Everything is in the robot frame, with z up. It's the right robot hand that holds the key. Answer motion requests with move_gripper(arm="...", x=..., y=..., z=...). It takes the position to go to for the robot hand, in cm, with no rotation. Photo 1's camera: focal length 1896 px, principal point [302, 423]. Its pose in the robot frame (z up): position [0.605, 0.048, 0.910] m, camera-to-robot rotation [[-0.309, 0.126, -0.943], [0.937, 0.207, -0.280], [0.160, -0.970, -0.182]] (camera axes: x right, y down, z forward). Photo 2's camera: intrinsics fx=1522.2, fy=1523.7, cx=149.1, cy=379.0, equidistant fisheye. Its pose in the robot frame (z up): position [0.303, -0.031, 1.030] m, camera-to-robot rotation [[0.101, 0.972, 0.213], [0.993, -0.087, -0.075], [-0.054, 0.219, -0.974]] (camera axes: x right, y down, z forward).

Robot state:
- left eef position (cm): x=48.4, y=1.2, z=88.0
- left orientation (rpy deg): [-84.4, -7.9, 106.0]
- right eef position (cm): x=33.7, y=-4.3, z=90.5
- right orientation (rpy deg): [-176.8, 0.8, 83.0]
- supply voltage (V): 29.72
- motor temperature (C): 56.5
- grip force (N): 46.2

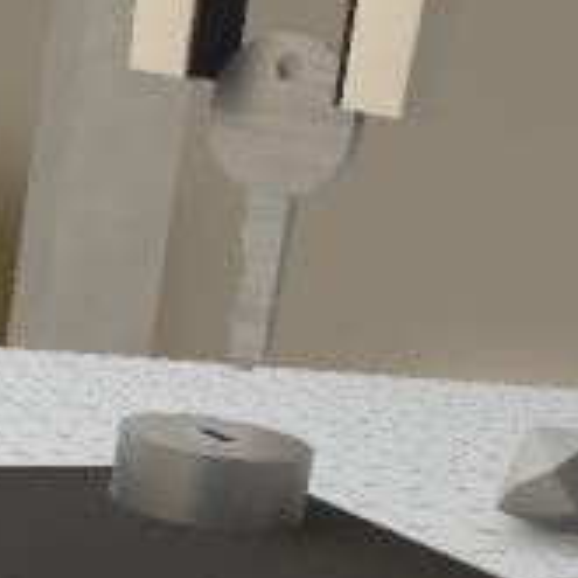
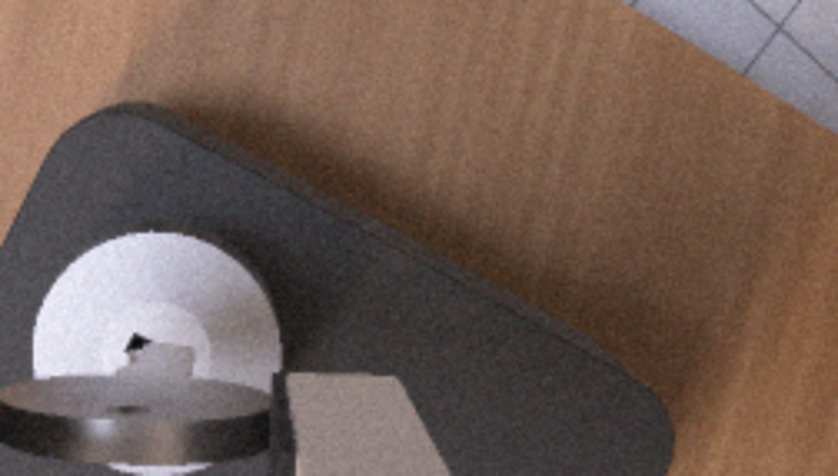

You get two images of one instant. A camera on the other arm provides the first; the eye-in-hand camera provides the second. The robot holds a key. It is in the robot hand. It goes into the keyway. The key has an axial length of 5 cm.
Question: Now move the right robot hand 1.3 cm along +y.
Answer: move_gripper(arm="right", x=33.7, y=-3.0, z=90.5)

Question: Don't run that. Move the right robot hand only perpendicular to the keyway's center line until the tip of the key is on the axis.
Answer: move_gripper(arm="right", x=33.9, y=-4.4, z=90.5)
